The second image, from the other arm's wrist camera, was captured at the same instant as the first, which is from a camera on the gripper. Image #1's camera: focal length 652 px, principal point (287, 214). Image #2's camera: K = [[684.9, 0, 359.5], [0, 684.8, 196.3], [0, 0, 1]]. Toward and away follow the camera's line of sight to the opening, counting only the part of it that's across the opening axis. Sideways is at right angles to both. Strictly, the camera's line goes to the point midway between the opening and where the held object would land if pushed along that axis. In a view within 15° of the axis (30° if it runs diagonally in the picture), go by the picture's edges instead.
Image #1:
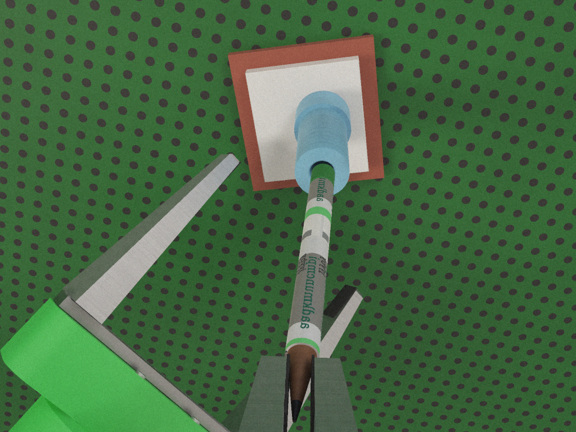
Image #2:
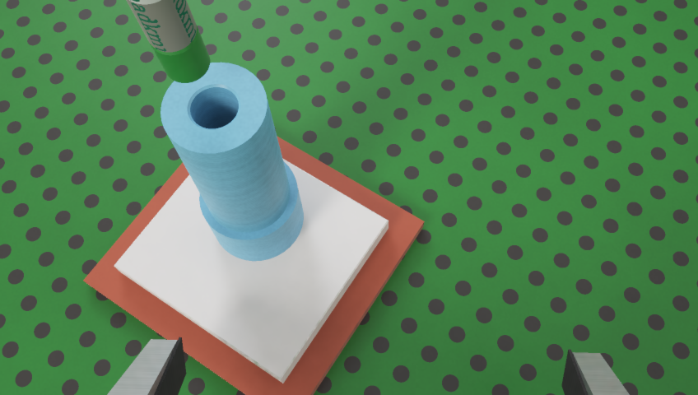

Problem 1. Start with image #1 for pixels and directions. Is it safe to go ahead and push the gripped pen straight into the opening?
Not yet. Swing the gripped pen's rear end 3 deg right and 2 deg to the near side, pivoting on its leading end. Move the gripped pen 1 mm left and 5 mm to the far side. Then guide it straight in.
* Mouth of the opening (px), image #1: (322, 172)
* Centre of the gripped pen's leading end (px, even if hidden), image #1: (323, 172)
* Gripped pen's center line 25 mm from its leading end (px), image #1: (319, 207)
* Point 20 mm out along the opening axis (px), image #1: (321, 197)
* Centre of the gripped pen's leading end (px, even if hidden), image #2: (188, 65)
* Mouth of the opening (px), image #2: (214, 106)
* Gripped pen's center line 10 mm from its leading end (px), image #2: (174, 36)
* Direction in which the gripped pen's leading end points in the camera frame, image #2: [0.02, 0.35, 0.94]
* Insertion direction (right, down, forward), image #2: [0.02, 0.41, 0.91]
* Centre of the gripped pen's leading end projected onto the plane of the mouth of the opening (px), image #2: (199, 92)
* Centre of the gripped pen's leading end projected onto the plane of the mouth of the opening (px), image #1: (323, 162)

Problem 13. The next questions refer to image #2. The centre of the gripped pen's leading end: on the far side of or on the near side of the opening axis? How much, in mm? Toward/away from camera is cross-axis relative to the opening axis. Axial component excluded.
4 mm to the far side

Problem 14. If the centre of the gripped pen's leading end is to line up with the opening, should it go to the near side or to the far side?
Near side

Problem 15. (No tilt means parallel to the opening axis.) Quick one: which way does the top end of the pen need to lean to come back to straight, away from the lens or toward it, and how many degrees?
Away from the lens, 3°
